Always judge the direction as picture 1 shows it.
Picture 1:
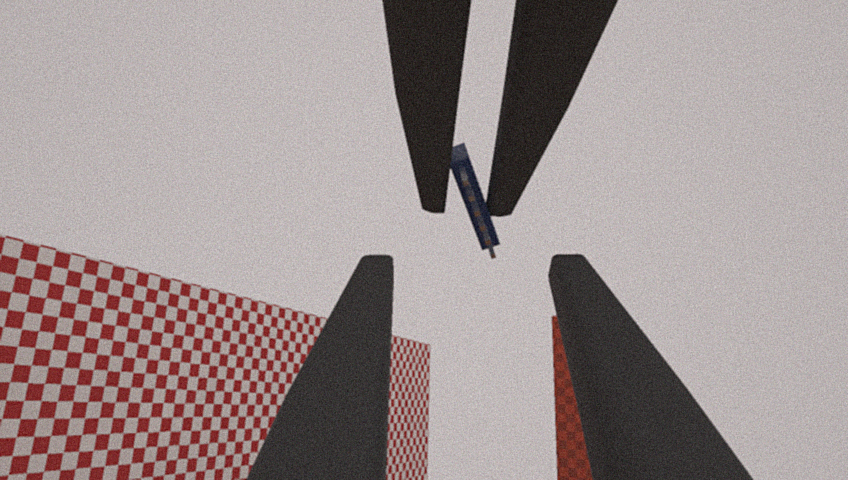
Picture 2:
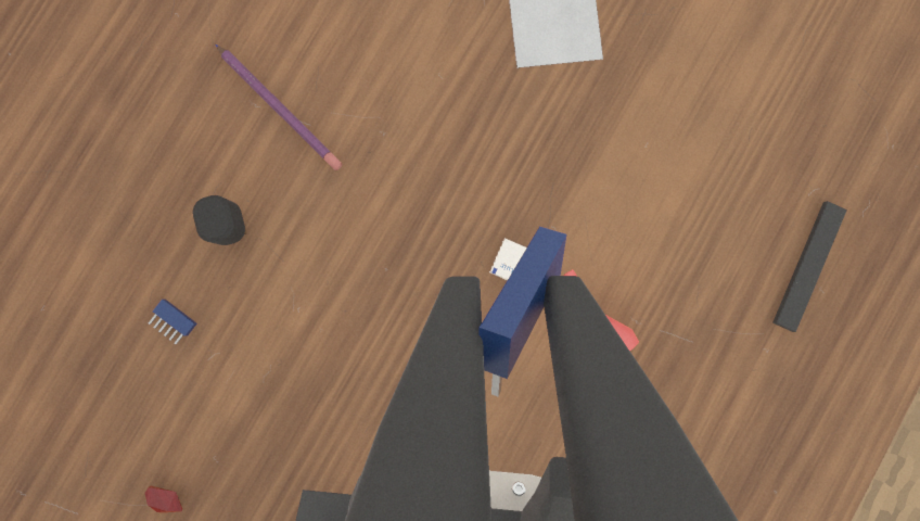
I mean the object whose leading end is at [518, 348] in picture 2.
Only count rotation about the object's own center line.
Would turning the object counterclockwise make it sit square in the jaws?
no

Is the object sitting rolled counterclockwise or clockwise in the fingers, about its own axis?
counterclockwise
